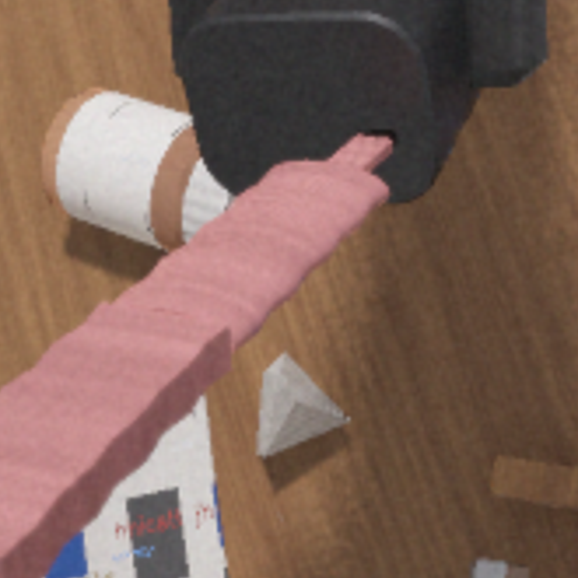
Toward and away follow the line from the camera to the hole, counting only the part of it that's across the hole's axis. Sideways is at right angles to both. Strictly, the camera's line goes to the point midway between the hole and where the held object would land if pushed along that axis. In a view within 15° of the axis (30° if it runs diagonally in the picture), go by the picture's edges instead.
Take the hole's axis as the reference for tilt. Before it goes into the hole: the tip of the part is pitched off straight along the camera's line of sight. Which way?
Away from the lens
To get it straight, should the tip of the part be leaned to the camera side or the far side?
Lean it 10° to the camera side.
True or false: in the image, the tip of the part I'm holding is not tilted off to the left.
True
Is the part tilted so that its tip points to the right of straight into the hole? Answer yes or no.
yes
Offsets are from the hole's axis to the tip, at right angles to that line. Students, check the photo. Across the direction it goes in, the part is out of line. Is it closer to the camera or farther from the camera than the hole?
Closer
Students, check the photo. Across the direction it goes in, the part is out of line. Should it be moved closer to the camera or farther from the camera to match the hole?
Farther
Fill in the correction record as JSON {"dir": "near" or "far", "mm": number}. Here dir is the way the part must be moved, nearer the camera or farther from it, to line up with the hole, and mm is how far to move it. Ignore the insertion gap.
{"dir": "far", "mm": 2.2}
